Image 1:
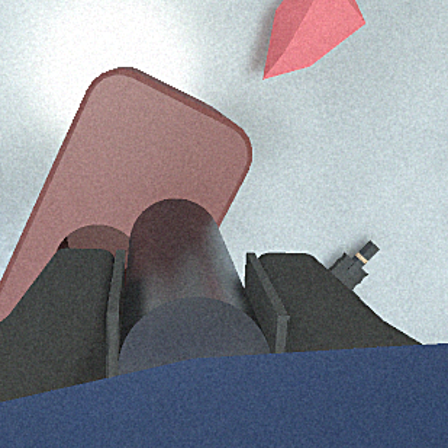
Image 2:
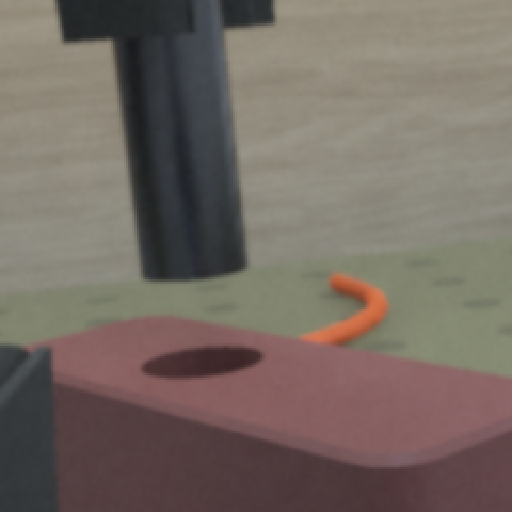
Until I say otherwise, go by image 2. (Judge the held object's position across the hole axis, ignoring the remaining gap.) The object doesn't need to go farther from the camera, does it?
No, it doesn't.
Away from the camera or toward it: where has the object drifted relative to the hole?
Away from it
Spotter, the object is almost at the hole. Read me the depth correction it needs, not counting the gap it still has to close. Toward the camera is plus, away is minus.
+16 mm
